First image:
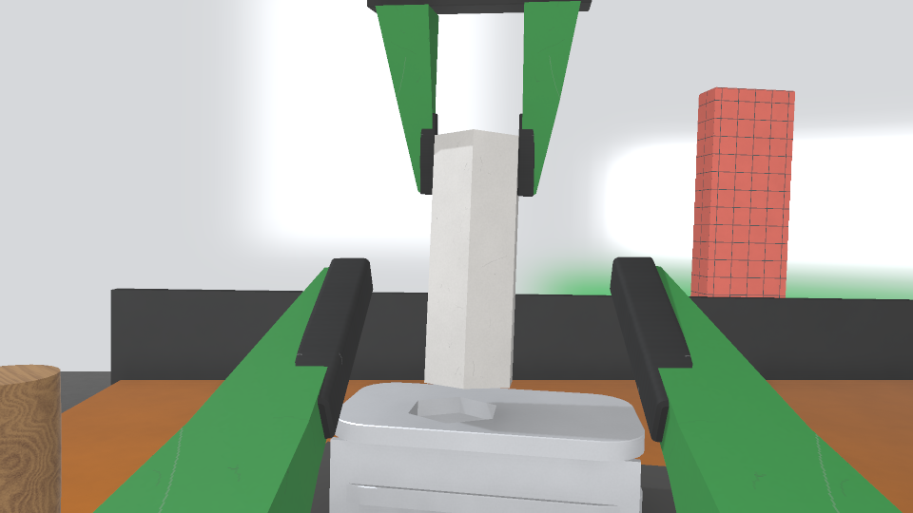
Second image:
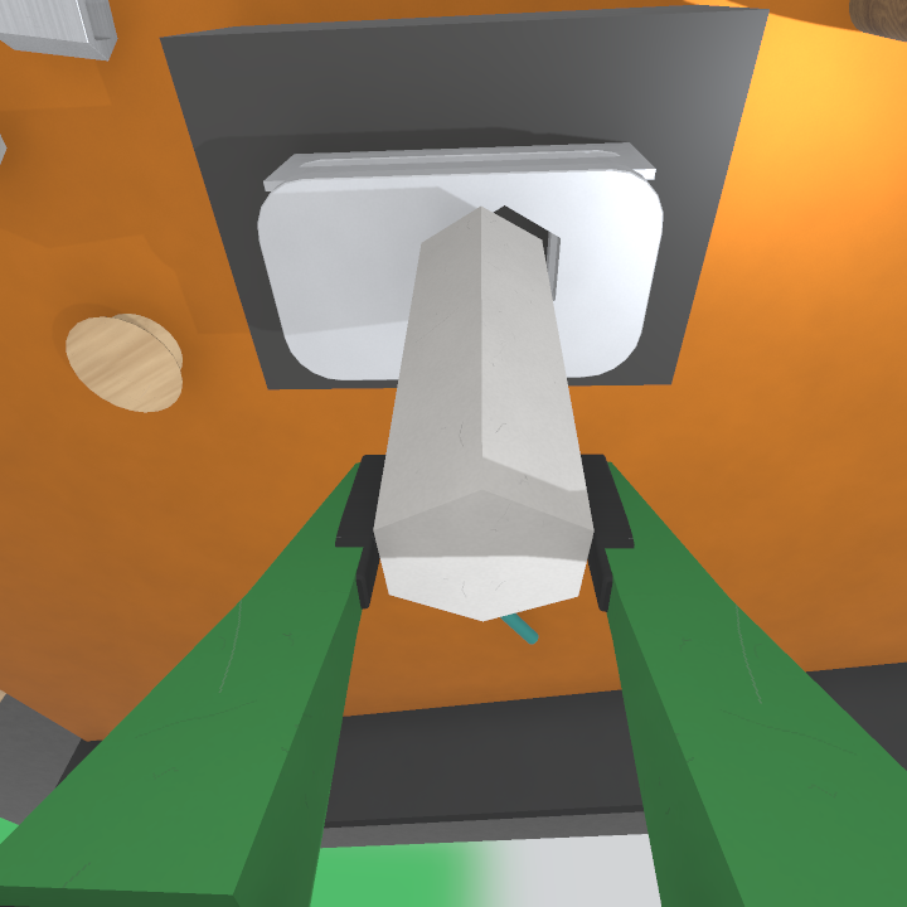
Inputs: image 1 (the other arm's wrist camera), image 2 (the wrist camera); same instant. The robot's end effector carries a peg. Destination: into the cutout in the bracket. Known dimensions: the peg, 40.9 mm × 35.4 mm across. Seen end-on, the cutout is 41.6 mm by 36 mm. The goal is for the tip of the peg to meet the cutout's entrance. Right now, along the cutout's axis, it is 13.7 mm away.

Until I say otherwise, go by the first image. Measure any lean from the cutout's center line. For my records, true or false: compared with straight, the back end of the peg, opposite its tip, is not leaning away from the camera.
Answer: False
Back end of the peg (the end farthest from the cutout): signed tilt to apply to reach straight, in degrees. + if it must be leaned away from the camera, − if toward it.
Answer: -5°
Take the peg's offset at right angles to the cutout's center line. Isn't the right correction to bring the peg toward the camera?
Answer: No
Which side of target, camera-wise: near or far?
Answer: Near.
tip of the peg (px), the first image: [469, 381]
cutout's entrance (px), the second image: [503, 271]
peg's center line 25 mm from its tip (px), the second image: [481, 318]
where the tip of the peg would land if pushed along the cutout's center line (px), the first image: [468, 413]
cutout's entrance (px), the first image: [453, 409]
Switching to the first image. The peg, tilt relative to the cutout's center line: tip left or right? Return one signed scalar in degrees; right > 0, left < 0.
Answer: -1
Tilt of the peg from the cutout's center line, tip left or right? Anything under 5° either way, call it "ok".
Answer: ok
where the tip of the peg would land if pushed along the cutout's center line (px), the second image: [481, 257]
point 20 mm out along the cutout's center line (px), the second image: [505, 297]
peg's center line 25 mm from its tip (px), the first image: [471, 323]
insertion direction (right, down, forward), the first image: [-0.02, 1.00, 0.04]
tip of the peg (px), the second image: [481, 273]
